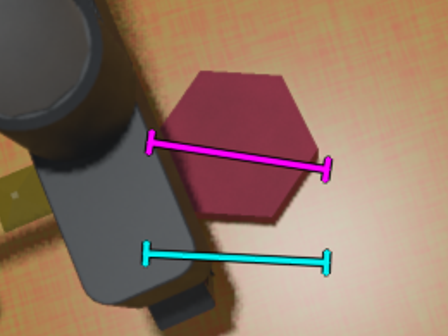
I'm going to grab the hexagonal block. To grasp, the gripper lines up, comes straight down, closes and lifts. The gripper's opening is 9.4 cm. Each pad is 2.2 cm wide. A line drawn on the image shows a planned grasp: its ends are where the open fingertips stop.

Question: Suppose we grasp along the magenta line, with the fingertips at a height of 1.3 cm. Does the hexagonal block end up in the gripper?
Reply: Yes
